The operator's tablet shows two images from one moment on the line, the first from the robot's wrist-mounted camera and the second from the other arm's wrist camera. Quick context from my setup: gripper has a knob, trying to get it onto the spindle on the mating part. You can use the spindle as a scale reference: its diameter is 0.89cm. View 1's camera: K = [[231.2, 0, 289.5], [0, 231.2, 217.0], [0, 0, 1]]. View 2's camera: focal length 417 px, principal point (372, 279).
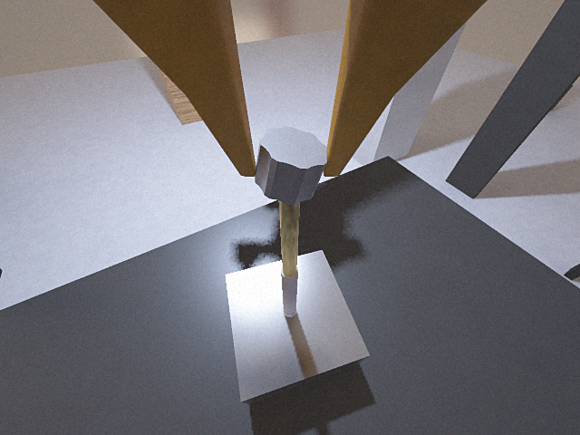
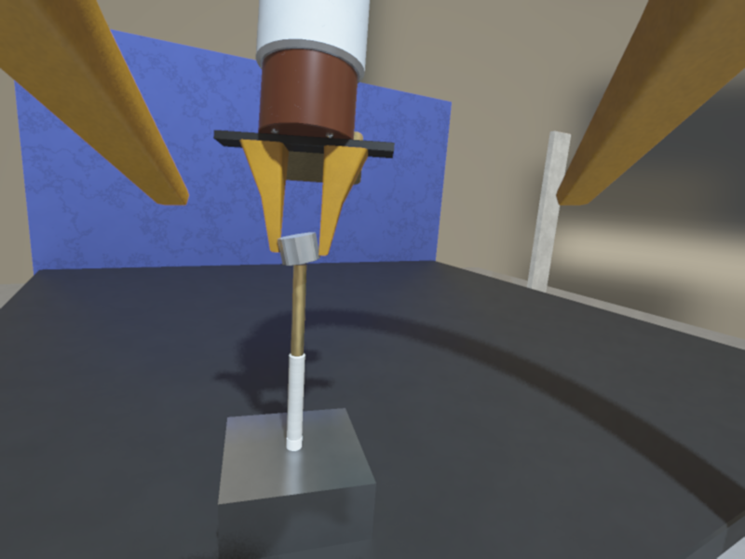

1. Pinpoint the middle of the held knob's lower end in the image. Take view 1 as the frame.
(285, 182)
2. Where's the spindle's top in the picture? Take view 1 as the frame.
(289, 194)
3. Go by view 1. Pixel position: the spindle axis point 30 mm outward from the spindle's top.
(289, 123)
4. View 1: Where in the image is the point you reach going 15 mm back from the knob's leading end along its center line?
(294, 151)
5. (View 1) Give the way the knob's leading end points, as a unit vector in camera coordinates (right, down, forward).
[-0.22, 0.64, 0.74]
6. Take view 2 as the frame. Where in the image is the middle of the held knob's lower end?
(301, 261)
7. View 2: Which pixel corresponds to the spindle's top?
(300, 264)
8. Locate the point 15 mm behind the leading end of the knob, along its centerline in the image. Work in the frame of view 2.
(297, 239)
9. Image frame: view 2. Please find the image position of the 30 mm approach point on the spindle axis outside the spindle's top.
(301, 219)
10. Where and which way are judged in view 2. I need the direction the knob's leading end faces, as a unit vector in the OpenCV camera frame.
[0.15, 0.97, 0.21]
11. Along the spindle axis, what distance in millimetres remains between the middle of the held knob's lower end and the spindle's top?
2.9 mm
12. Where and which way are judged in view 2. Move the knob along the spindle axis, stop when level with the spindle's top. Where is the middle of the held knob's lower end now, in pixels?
(301, 265)
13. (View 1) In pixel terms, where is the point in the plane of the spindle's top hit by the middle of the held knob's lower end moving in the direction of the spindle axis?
(285, 187)
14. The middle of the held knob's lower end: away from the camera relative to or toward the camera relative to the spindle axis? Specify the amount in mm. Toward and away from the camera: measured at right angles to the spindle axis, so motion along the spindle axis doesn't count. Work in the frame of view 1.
away, 3.9 mm
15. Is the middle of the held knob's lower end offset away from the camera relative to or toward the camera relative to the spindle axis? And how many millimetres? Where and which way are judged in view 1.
away, 3.9 mm
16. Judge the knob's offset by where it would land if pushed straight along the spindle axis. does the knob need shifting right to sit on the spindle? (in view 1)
yes
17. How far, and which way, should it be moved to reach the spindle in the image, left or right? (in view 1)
1.5 mm right
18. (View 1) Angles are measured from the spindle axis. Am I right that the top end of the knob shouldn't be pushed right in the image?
Yes
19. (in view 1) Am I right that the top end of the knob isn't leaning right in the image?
No
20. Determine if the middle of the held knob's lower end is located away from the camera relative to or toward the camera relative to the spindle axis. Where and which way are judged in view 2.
toward
